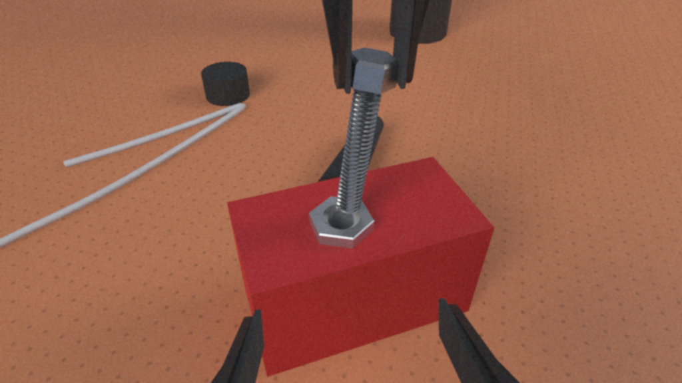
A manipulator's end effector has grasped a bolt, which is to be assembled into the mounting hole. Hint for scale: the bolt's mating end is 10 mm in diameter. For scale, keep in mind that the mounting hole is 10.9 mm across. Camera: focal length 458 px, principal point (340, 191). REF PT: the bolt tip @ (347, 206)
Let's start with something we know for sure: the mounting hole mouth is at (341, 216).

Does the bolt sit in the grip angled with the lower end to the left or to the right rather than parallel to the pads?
left
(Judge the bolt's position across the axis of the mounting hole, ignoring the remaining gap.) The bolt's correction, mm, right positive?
-3 mm
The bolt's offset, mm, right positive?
3 mm
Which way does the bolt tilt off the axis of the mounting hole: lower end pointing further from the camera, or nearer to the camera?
nearer
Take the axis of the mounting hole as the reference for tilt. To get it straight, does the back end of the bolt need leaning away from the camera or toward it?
Toward the camera
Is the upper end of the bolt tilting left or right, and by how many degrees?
Right, 7 degrees
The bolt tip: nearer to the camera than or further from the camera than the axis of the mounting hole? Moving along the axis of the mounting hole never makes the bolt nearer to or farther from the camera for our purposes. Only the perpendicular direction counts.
further
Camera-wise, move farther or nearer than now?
Nearer
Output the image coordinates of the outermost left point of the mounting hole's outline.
(327, 215)
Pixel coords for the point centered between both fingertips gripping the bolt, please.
(371, 83)
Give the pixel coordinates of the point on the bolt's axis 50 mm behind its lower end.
(367, 90)
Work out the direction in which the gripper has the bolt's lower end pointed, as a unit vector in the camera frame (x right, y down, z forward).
[-0.13, 0.81, 0.58]
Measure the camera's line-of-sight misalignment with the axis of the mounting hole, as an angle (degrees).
46°
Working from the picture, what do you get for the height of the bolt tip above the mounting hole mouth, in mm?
2 mm
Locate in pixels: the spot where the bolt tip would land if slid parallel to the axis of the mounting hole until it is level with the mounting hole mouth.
(347, 210)
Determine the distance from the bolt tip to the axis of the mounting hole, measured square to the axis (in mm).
4 mm
